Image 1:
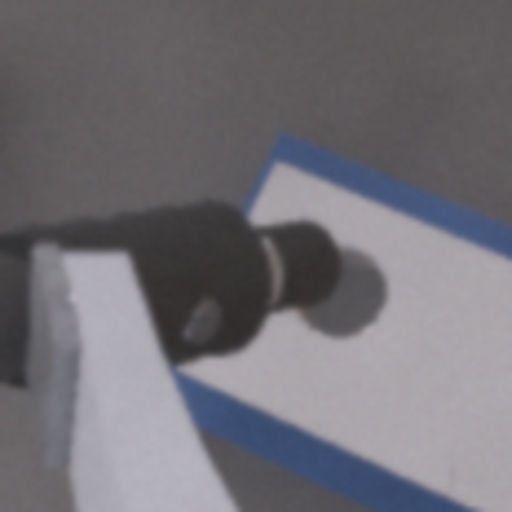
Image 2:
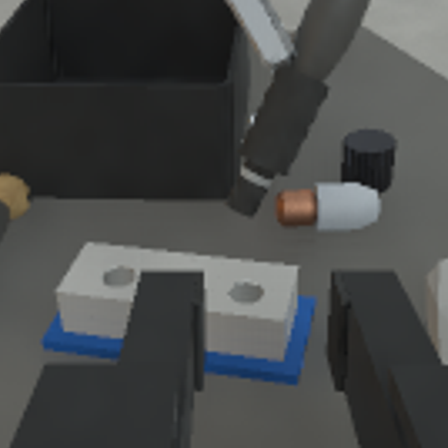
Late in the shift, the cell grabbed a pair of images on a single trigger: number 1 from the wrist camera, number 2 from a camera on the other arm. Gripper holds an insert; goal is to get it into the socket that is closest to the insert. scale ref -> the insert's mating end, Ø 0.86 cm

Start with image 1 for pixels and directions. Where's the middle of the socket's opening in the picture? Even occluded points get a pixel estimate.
[340, 292]
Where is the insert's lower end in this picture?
[308, 262]
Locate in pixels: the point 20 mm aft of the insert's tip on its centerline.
[168, 286]
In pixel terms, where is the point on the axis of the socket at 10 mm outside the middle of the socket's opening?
[325, 279]
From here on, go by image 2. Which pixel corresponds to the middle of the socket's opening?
[246, 292]
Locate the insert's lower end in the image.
[240, 210]
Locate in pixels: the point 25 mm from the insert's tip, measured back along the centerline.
[280, 125]
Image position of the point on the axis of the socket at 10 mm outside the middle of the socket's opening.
[245, 264]
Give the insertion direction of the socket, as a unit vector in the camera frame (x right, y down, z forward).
[0.03, 0.79, 0.62]
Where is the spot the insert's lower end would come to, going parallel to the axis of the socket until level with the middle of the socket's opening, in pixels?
[241, 290]
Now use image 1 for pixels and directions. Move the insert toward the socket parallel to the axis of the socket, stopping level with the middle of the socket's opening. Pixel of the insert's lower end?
[350, 300]
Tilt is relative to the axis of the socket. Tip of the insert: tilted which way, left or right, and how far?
31° to the right
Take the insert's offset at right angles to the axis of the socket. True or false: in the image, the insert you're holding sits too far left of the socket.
False
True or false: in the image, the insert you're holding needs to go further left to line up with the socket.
True
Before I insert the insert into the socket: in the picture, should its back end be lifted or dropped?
Lifted
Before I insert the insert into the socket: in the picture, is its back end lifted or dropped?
Dropped
